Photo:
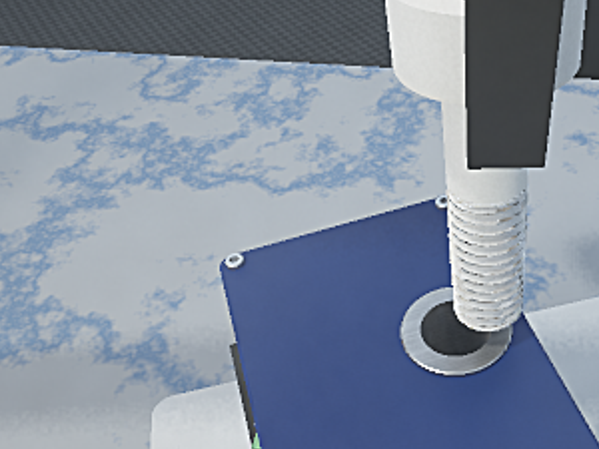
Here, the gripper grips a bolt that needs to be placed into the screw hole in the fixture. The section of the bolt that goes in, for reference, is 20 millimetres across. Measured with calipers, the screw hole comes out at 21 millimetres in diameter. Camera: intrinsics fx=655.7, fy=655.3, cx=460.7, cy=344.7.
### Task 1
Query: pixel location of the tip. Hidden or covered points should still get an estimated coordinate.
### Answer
[488, 307]

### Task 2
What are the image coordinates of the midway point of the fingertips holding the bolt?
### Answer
[499, 82]

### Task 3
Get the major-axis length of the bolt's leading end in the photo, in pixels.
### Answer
63

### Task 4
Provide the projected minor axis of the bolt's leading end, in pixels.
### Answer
45

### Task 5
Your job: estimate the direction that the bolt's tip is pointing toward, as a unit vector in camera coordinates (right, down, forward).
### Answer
[0.04, 0.66, 0.75]

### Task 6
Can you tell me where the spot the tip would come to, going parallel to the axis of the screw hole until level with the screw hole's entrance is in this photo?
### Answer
[488, 323]

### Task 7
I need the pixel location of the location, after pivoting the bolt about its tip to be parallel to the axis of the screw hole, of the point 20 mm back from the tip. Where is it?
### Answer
[488, 258]

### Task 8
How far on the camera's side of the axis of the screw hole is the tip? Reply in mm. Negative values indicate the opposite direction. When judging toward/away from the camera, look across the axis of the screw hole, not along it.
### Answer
-1.4

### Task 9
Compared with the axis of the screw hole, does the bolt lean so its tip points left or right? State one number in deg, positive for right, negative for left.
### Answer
+0.5

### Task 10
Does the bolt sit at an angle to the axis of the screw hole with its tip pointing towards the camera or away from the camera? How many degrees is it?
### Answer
4.8° towards
